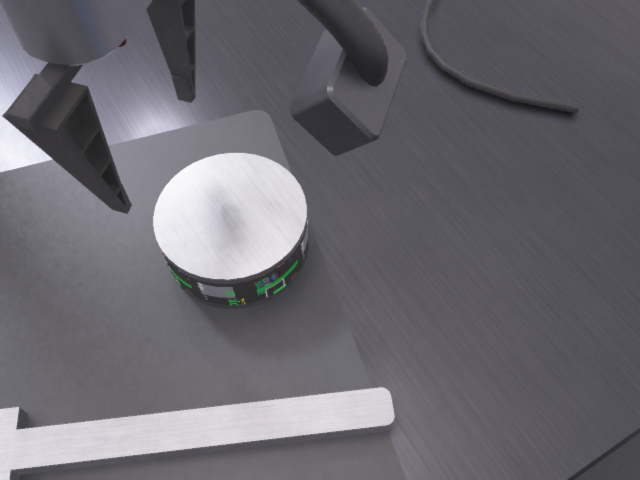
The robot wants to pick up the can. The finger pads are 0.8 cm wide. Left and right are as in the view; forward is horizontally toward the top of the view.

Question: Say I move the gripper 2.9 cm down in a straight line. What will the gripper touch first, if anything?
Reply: Nothing
